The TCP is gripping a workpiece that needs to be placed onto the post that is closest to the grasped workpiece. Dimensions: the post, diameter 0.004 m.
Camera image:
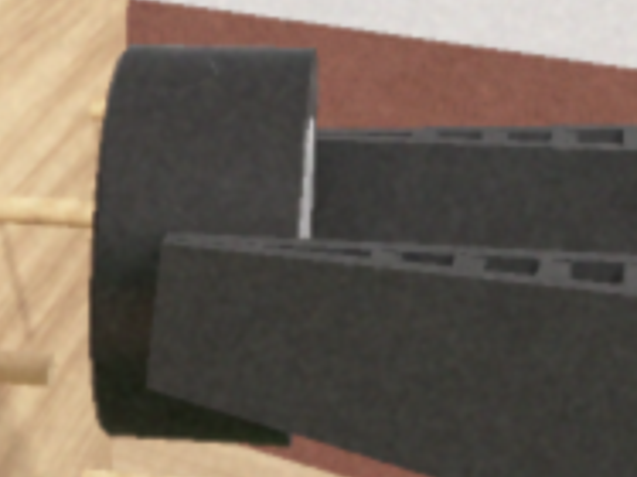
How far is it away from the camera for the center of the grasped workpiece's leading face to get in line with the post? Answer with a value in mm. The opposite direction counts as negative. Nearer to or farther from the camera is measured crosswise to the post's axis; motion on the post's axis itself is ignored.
1
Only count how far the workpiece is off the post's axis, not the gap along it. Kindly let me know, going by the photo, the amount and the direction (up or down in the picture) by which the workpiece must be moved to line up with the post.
Down, 15 mm
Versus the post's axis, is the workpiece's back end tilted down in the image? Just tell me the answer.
no
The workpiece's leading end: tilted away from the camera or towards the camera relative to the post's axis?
towards
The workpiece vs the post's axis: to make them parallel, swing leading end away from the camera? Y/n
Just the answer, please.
yes
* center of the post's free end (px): (51, 370)
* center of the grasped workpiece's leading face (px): (114, 242)
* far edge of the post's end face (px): (55, 370)
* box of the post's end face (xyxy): [47, 353, 55, 387]
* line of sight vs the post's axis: 79°
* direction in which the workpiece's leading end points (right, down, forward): [-0.97, -0.07, 0.25]
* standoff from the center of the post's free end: 6 mm
